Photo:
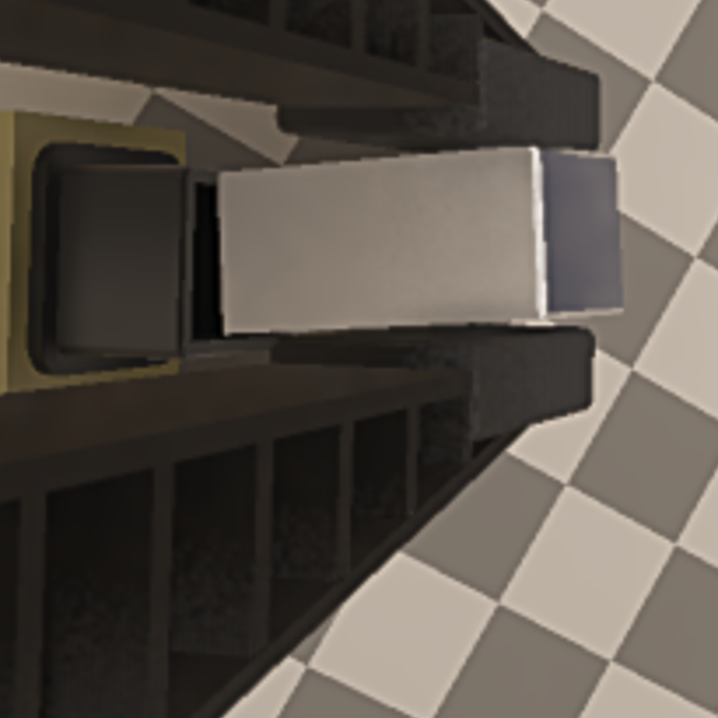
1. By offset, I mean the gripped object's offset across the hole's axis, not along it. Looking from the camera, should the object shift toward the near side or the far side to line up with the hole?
Far side
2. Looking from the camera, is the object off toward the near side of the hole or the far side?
Near side
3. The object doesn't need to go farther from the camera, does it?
Yes, it does.
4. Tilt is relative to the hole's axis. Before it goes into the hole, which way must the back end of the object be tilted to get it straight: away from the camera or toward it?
The back end must be tilted 9.7° away from the camera.
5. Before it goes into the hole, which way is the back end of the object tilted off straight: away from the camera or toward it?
The back end is tilted 9.7° toward the camera.
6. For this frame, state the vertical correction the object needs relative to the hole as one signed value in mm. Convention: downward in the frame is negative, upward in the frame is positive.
-0.9 mm
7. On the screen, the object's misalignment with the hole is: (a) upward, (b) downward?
(a) upward
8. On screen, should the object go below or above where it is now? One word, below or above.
below
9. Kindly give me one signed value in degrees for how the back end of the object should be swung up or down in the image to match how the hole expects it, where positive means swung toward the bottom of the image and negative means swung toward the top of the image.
+4.2°
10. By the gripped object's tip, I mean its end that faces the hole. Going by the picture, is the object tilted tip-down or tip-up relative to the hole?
tip-down
